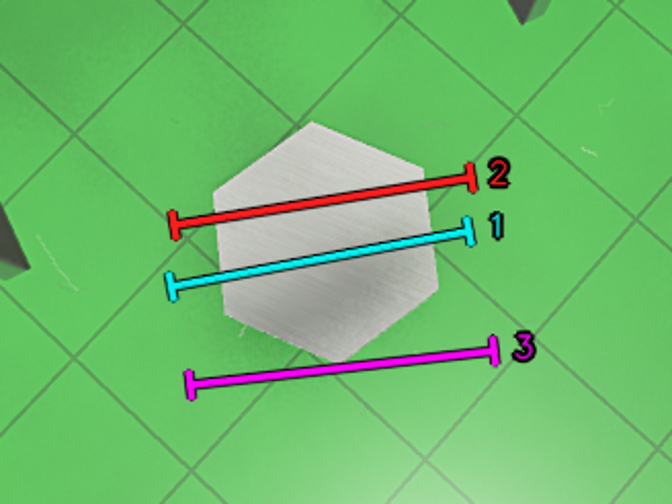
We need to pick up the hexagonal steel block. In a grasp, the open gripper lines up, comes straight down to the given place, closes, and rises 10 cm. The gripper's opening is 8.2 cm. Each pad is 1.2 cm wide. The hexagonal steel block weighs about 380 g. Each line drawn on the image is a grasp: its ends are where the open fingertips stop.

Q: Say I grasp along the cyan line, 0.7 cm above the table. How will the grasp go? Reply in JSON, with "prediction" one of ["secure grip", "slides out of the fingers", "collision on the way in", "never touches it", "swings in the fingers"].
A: {"prediction": "secure grip"}
